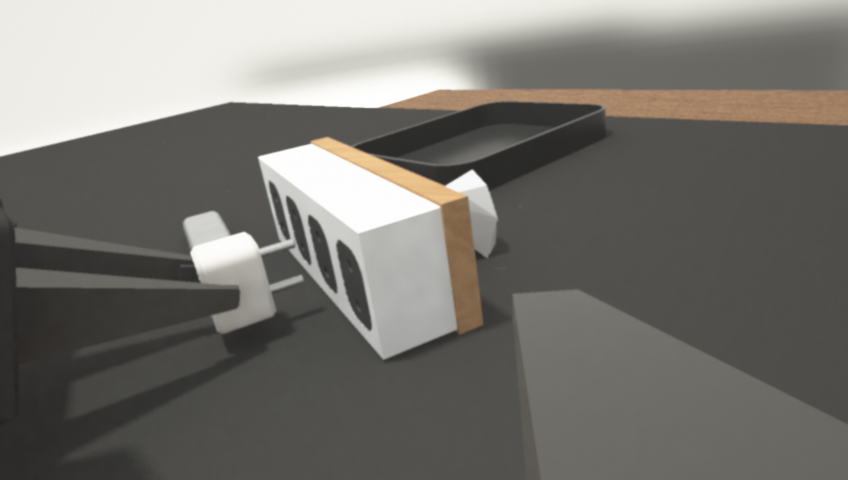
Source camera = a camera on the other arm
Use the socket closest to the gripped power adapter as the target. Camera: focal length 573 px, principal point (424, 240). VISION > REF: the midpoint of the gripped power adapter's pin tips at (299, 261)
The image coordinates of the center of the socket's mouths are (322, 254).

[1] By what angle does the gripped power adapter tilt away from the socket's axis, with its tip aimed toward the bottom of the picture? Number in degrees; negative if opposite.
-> 0
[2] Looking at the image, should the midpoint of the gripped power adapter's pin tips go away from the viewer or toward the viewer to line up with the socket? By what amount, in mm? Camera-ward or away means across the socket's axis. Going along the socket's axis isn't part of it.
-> Can't tell exactly from this view: somewhere between 8.0 mm toward and 2.0 mm away. I'd look again from closer, or from another side.
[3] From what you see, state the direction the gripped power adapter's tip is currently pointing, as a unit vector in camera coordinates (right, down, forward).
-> [0.88, -0.30, 0.38]
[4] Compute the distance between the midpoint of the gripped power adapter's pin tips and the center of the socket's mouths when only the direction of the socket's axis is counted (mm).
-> 11.7
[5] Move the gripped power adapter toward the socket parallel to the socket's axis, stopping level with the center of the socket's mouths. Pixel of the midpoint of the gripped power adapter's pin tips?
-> (322, 253)
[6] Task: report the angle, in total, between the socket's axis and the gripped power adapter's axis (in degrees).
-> 0
